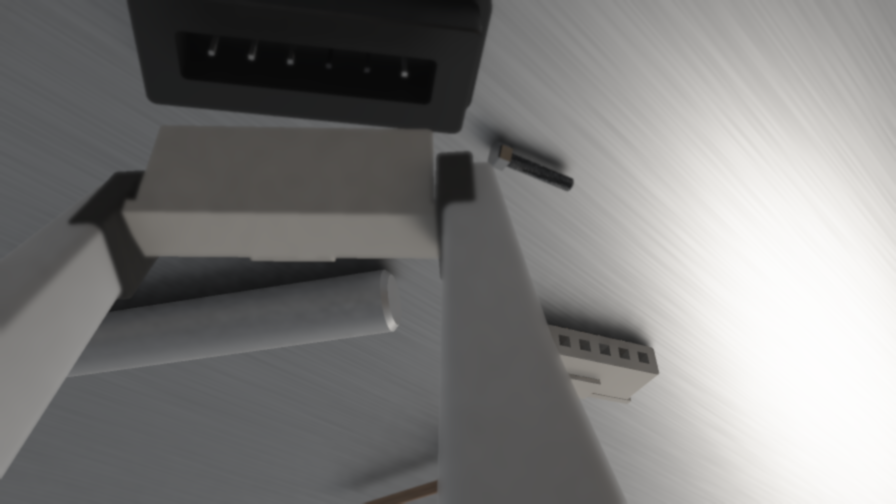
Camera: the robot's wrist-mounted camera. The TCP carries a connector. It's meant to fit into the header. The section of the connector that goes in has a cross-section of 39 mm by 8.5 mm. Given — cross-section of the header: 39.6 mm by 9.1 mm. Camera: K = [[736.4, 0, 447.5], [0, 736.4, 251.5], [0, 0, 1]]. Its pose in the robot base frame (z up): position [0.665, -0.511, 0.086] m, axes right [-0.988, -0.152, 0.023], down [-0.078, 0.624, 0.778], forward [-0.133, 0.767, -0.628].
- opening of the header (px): (308, 69)
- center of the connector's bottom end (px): (300, 147)
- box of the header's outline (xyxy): [173, 30, 438, 105]
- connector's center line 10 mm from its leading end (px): (293, 197)
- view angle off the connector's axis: 44°
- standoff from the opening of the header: 14.0 mm
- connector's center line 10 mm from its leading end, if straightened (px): (293, 197)
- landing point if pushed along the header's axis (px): (309, 87)
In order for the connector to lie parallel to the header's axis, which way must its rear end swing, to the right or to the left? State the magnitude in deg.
0°
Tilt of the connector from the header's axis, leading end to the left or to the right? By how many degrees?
0°
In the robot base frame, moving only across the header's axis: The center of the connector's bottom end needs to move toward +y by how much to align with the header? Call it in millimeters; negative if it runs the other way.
-3.5
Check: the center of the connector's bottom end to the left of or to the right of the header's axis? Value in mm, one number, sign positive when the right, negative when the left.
+0.5
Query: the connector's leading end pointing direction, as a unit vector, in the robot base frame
[0.00, 0.00, -1.00]
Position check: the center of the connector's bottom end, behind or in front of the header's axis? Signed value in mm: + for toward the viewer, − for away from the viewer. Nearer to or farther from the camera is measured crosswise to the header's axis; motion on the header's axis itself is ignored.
-3.4
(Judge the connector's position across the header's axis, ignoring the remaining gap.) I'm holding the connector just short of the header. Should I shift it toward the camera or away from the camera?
I should shift it toward the camera.
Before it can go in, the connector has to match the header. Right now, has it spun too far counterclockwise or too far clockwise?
counterclockwise
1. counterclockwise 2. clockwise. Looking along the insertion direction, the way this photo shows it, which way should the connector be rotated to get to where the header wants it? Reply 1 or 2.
2
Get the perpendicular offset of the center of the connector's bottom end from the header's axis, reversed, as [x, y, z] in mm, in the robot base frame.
[0.1, -3.5, 0.0]
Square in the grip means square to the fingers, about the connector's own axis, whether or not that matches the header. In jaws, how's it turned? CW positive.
+6°
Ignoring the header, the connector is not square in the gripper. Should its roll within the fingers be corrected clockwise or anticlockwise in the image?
Anticlockwise
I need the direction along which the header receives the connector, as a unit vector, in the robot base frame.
[0.00, 0.00, -1.00]
